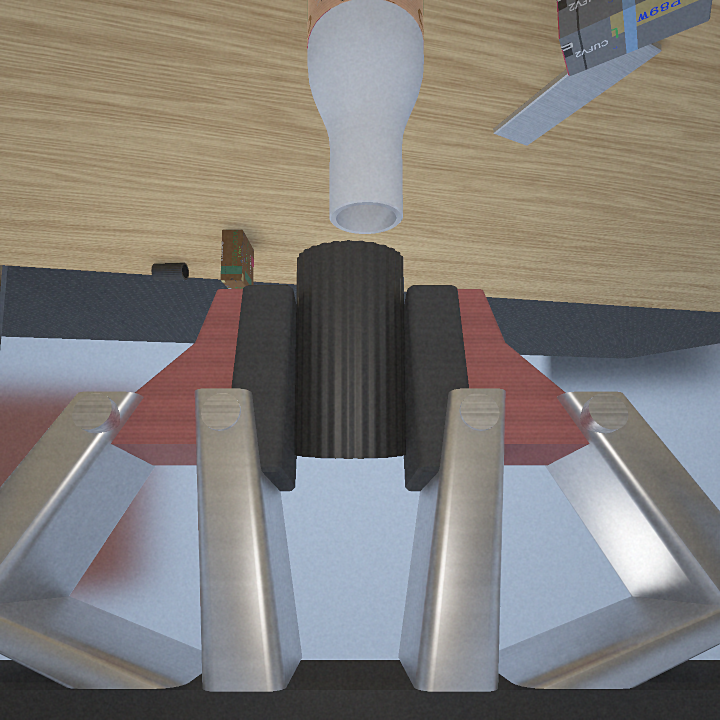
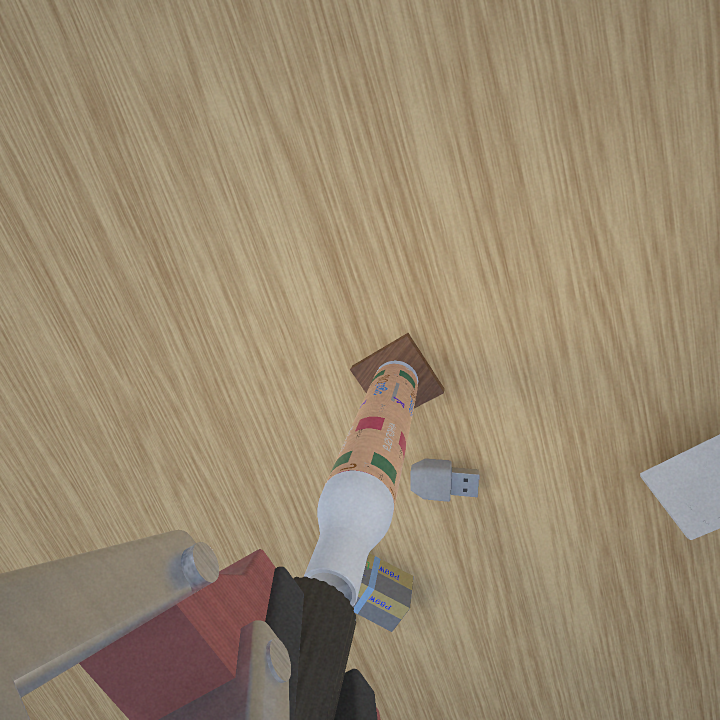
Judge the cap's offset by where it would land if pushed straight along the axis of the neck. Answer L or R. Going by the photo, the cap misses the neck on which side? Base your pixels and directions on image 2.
L
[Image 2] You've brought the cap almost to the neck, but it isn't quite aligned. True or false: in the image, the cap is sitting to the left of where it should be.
True
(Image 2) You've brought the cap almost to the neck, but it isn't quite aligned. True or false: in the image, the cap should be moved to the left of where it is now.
False
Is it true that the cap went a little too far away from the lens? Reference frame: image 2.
No
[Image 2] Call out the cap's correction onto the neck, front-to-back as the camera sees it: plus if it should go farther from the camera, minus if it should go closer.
+1.8 mm
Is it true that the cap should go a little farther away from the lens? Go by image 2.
Yes
